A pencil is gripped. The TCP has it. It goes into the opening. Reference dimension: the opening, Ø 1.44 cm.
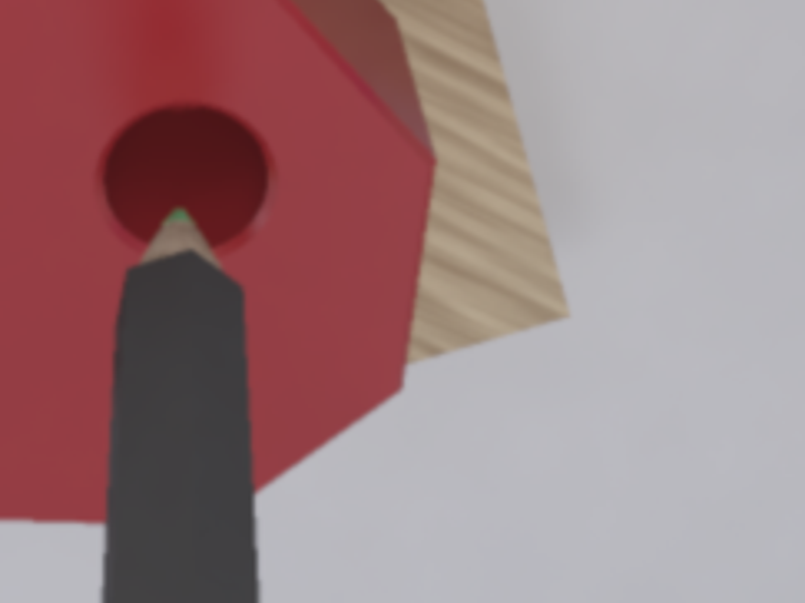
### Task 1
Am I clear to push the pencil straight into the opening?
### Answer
Yes. It's lined up and straight, so push it straight in.
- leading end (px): [178, 215]
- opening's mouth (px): [186, 184]
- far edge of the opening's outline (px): [189, 256]
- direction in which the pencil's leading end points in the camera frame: [0.00, -0.58, 0.82]
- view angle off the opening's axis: 28°
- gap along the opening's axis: 5 mm
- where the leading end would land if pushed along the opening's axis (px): [177, 189]
